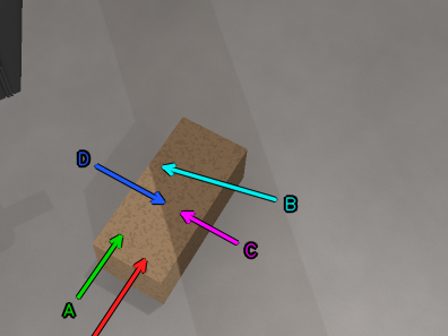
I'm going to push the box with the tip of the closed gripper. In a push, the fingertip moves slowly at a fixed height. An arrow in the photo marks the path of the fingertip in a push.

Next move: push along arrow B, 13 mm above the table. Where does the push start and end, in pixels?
From (275, 199) to (164, 167)

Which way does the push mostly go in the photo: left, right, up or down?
left

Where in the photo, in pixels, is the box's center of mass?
(173, 208)

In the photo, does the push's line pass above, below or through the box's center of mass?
Above it

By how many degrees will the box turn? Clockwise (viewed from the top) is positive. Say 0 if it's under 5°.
-50
